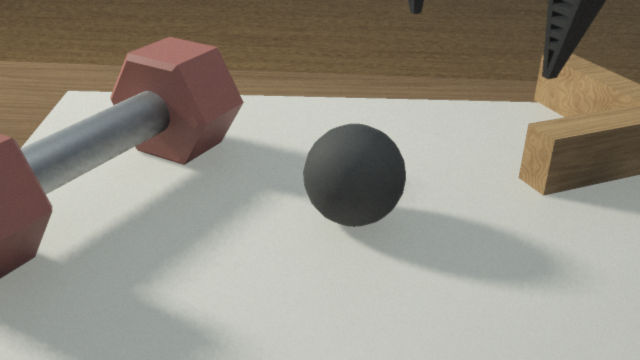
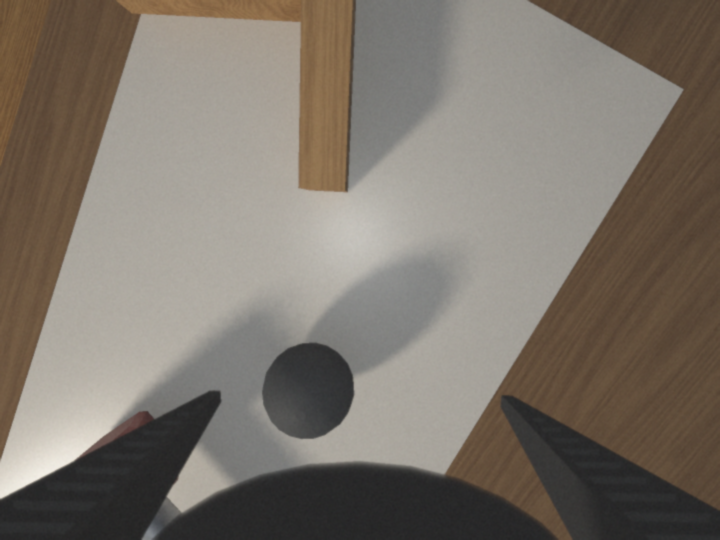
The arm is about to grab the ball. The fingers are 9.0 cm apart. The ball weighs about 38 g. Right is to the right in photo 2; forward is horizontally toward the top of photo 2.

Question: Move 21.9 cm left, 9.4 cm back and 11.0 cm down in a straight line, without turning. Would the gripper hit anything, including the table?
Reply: Yes
